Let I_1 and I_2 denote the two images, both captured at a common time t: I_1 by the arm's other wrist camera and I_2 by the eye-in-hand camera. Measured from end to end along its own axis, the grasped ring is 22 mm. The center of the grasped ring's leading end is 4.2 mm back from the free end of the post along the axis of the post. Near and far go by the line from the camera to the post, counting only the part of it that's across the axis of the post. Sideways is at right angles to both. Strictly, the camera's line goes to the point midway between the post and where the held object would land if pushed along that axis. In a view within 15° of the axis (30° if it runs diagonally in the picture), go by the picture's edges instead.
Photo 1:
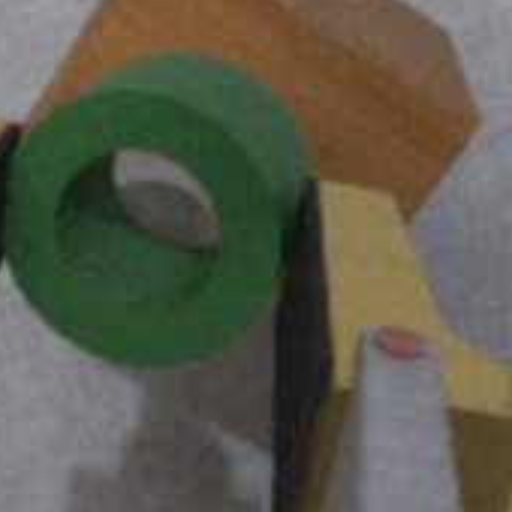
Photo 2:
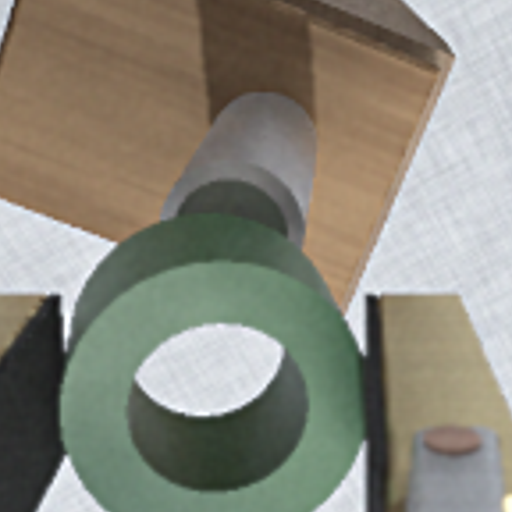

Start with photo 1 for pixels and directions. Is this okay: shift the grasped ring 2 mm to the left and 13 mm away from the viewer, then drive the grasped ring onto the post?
Not yet. Tilt the grasped ring's tail end 10° to the right, pivoting on its leading end. Then make that move, and slide it straight on.
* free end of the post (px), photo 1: [150, 247]
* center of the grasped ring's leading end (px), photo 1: [185, 176]
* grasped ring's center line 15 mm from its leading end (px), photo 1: [153, 213]
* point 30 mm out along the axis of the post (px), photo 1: [121, 350]
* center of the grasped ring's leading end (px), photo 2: [206, 342]
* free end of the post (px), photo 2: [230, 236]
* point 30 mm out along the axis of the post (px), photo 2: [201, 312]
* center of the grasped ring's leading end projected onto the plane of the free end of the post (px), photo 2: [209, 331]
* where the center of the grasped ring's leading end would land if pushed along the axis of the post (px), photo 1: [188, 166]
